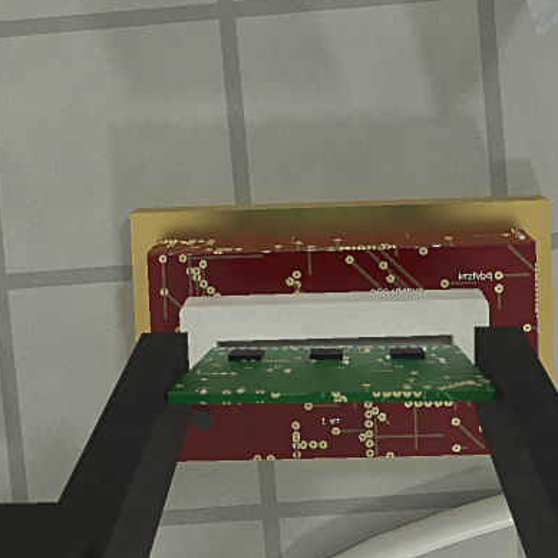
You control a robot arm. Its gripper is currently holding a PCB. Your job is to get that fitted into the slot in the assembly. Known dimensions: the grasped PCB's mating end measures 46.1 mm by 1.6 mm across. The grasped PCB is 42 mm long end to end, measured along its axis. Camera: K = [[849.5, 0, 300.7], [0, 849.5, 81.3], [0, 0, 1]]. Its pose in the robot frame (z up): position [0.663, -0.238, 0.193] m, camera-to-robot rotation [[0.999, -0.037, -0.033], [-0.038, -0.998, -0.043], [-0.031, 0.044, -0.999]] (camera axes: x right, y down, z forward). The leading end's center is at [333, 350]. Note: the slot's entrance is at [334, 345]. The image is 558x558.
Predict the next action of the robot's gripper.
Swing the PCB's back end 11.6 degrees away from the camera, pivoting on its leading end. Shift the PCB 0.002 m away from the camera. Then guide it straight in.
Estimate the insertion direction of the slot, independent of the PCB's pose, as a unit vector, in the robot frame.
[0.00, 0.00, -1.00]
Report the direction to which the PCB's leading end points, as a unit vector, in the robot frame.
[0.01, -0.20, -0.98]
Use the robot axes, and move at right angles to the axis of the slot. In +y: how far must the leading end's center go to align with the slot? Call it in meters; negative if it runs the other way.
-0.002
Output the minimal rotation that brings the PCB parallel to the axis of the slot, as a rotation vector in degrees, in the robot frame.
[12, 1, 0]
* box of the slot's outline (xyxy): [216, 335, 453, 354]
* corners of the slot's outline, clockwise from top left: [216, 341], [453, 335], [453, 348], [217, 354]
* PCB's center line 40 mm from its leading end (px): [330, 393]
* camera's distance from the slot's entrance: 17.7 cm
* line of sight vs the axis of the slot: 19.7 degrees
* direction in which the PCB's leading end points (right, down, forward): [0.05, 0.16, 0.99]
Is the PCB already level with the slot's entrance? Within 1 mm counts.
no
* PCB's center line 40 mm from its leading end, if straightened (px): [335, 451]
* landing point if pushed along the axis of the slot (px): [333, 335]
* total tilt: 11.7 degrees
